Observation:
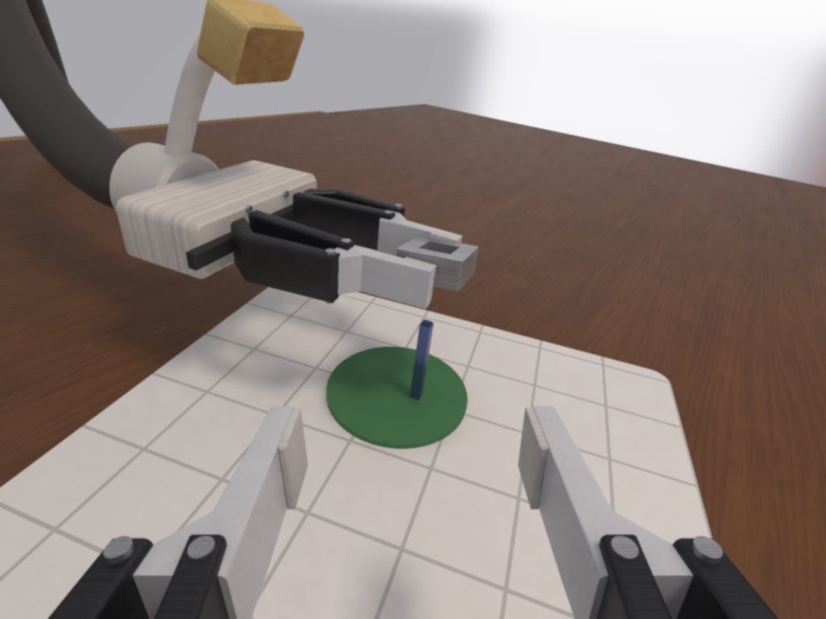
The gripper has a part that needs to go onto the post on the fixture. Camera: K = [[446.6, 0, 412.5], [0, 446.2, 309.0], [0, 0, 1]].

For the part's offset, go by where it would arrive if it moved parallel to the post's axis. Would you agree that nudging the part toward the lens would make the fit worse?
No
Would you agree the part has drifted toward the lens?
No
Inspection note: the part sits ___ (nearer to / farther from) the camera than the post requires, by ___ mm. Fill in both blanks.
Farther from, 3.5 mm
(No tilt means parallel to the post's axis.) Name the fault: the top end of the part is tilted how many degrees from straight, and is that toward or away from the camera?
9 degrees away from the camera
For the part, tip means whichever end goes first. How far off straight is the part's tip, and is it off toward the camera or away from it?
9°, toward the camera
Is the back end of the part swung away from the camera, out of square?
Yes
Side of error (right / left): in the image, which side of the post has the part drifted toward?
Right
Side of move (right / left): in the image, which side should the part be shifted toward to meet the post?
Left
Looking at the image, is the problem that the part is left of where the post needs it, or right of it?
It's right of it.
